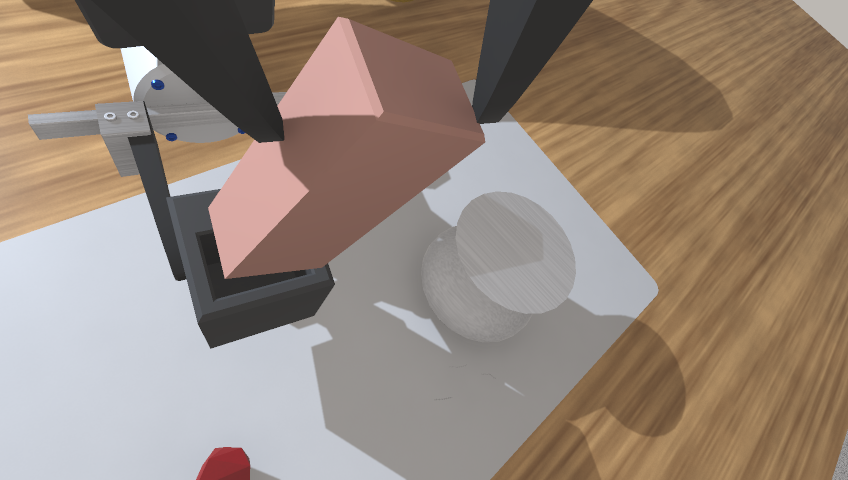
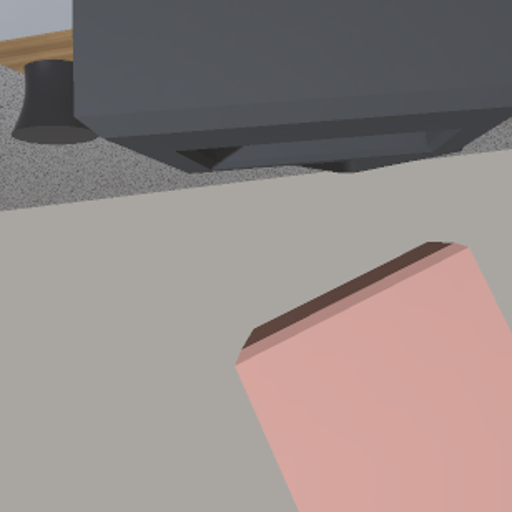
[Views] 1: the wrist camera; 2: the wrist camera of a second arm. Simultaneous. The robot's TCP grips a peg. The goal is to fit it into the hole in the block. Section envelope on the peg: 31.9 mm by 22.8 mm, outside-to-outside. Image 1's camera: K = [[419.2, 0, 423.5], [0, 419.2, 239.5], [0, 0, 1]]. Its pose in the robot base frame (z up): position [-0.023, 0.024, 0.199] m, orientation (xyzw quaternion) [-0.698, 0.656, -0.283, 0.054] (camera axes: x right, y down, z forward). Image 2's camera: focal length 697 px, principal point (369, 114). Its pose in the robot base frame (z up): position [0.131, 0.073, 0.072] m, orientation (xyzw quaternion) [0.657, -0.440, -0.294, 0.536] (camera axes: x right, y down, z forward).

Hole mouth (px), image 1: (257, 254)
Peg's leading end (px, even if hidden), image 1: (267, 241)
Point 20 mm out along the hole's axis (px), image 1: (258, 233)
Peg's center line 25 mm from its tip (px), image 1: (303, 204)
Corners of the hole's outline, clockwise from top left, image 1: (198, 234), (293, 215), (312, 272), (215, 298)
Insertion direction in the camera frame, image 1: [-0.36, 0.37, 0.86]
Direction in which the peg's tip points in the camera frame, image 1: [-0.65, 0.42, 0.64]
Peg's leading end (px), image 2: (345, 289)
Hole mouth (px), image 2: (322, 151)
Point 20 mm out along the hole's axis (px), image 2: (333, 298)
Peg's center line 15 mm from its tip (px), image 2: (393, 390)
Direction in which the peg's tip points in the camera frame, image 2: [-0.43, -0.89, 0.12]
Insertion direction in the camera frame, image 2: [-0.09, -0.98, 0.16]
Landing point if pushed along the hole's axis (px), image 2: (335, 152)
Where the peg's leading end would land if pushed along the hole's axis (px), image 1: (264, 260)
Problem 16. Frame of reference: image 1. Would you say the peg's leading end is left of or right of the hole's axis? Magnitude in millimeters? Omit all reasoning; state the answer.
2.7 mm right
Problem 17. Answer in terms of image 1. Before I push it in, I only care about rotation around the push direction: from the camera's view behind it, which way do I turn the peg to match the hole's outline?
Counterclockwise
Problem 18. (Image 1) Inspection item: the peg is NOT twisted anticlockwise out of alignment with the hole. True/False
True
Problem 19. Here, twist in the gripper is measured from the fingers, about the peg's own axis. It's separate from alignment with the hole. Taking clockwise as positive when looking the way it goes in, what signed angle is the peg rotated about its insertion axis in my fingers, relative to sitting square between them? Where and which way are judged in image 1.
-17°
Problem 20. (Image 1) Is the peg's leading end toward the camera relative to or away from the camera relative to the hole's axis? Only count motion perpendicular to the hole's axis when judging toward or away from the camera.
Toward
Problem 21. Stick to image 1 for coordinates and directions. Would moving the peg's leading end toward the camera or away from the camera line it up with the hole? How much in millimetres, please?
2.2 mm away
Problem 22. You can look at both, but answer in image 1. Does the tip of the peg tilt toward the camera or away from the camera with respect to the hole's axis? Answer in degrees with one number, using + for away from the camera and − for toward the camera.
-7
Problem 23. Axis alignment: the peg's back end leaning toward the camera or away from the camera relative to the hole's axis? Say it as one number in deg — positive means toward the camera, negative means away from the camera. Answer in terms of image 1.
-7
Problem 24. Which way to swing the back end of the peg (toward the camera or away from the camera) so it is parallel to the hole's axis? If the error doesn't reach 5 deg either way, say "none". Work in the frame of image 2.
none
